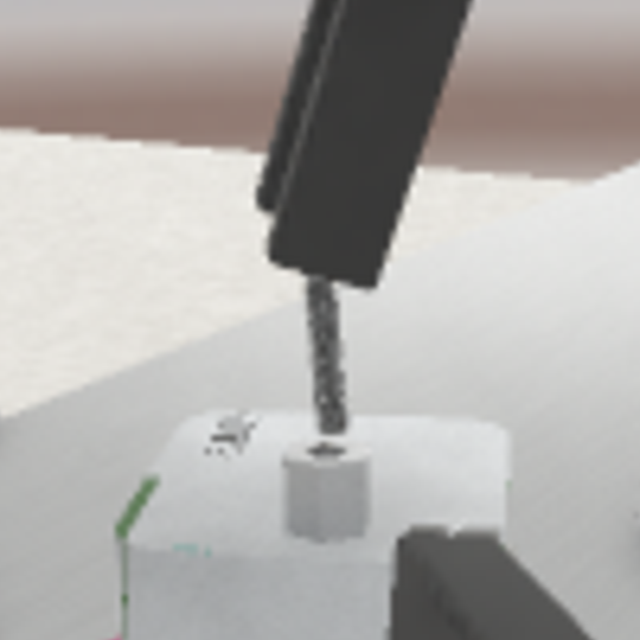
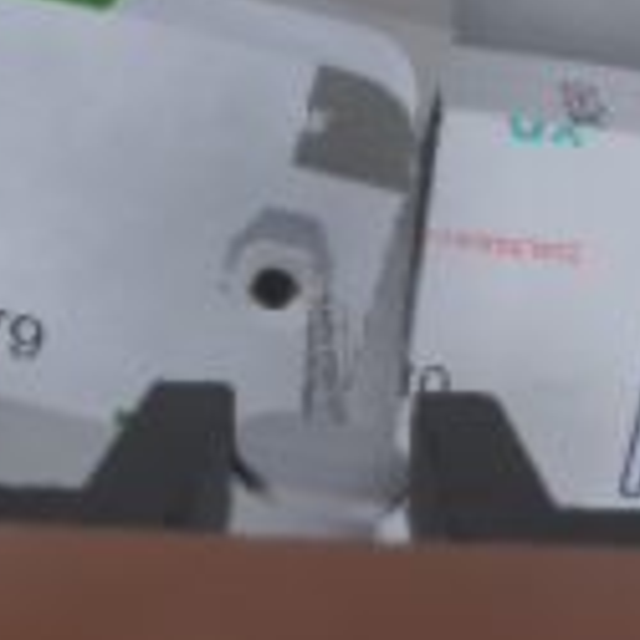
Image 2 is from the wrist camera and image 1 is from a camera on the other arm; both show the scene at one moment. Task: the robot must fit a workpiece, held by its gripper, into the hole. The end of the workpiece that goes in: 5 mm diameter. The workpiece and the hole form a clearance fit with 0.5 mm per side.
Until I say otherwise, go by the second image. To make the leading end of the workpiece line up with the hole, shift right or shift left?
left
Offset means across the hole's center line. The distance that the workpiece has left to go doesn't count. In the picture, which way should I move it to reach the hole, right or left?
left
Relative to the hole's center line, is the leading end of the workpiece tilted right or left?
left
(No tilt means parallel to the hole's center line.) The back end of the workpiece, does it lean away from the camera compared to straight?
Yes
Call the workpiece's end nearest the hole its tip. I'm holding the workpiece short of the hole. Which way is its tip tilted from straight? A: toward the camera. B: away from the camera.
A
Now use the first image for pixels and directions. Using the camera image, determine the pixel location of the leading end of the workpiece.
[333, 430]
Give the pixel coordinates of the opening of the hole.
[326, 449]
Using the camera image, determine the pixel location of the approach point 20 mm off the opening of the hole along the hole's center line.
[327, 325]
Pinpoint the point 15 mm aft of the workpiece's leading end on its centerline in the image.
[324, 336]
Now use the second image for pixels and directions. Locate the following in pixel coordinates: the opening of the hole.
[273, 291]
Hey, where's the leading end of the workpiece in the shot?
[327, 311]
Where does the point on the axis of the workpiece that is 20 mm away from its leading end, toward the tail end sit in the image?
[323, 400]
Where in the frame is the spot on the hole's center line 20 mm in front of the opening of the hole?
[256, 361]
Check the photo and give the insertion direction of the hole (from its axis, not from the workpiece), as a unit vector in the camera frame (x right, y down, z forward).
[0.04, -0.50, 0.86]
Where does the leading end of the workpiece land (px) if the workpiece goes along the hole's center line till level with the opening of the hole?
[330, 292]
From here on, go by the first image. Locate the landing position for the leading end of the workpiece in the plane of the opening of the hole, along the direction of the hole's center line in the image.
[333, 465]
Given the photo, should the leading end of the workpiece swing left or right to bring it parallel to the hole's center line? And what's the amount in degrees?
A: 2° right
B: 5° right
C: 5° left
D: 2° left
C
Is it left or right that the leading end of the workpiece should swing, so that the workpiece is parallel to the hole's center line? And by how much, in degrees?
5° left
